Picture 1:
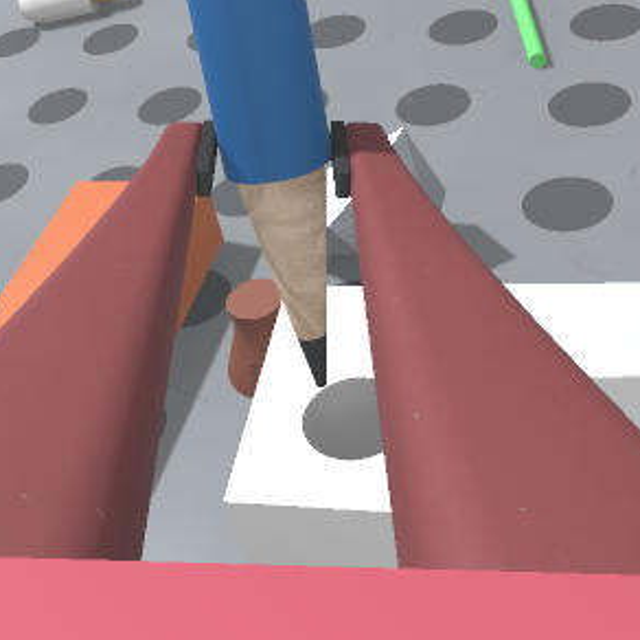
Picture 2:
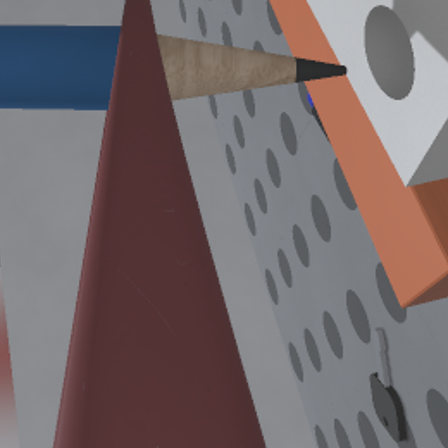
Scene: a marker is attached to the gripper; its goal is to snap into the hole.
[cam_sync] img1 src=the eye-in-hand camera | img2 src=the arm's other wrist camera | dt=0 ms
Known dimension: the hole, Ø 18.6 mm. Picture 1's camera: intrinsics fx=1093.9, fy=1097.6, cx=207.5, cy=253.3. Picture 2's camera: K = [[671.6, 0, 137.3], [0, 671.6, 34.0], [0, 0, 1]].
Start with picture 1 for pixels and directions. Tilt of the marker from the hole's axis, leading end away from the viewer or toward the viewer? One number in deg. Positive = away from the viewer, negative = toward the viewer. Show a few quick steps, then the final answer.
If it were straight, the marker would be seen about 44° from end-on
It's seen about 60° from end-on
Its back end leans 60 - 44 = 16° away from the viewer, so its leading end points toward the viewer
=> -16

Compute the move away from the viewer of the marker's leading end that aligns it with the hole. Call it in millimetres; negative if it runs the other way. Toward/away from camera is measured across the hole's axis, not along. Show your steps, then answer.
Picture 1: leading end at x=321, y=384, hole at x=355, y=417
Picture 2: leading end at x=346, y=70, hole at x=387, y=52
Let g be the gap along the axis, d the offset away from picture 1's camera, and s the offset to the right in picture 1
s ≈ -4.1 mm
In picture 1 it looks 6.6 mm out along the axis: 0.67 g + 0.74 d + 0.01 s = 6.6
In picture 2 it looks 8.4 mm out along the axis: 0.89 g + 0.37 d - 0.26 s = 8.4
Solving: g = 7.2 mm, d = 2.4 mm
=> -2.4

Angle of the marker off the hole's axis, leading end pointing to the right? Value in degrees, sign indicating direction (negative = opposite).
-3
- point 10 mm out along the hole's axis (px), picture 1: x=345, y=377
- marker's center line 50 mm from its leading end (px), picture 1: x=266, y=104
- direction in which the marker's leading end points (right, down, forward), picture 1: [0.21, 0.90, 0.38]
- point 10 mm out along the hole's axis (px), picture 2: x=339, y=62
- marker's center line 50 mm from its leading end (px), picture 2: x=96, y=67
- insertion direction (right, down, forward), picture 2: [0.98, -0.18, 0.13]
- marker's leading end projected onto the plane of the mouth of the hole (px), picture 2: x=379, y=63
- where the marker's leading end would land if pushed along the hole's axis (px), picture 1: x=329, y=412

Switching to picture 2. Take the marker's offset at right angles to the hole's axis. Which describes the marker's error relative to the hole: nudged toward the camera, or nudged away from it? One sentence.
It's nudged away from the camera.

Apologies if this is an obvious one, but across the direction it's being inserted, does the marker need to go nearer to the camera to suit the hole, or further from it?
nearer

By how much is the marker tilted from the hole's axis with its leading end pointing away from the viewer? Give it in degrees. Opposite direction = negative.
-11

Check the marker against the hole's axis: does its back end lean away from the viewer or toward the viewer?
away
